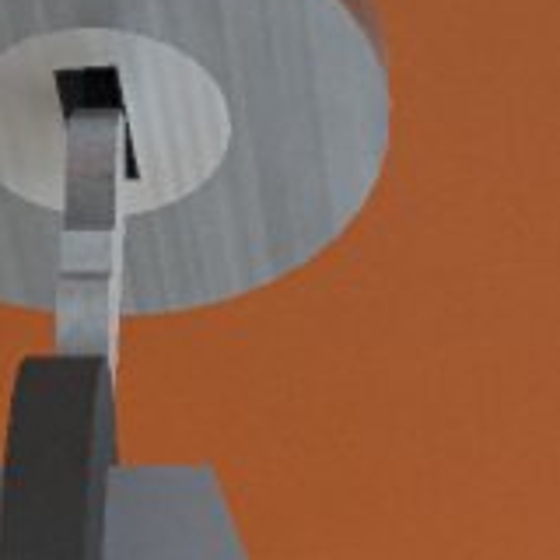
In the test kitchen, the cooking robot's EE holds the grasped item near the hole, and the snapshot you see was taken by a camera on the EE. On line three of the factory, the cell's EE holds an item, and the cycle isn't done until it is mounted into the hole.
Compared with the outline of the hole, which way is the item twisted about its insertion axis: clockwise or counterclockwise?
It's twisted clockwise.
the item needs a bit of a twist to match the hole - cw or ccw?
ccw
